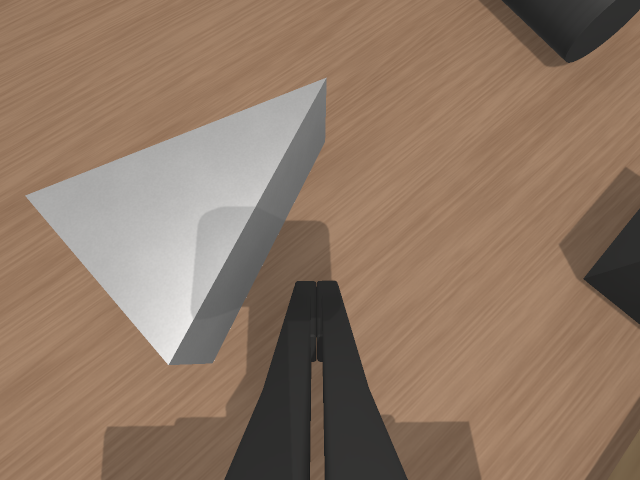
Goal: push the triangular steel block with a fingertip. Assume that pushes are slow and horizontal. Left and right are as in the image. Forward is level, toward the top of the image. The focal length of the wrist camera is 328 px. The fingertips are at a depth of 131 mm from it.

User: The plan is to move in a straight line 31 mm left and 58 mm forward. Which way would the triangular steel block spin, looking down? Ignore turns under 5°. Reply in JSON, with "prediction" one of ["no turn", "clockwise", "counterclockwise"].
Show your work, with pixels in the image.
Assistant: The push goes from [316, 292] to [248, 167].
In the image, it goes mostly up.
The center of mass is at [202, 220]. Projected to the push's height, it's at [212, 233].
The push's line passes right of the center of mass.
Pushing up, right of the center of mass, turns it counterclockwise.
Answer: {"prediction": "counterclockwise"}
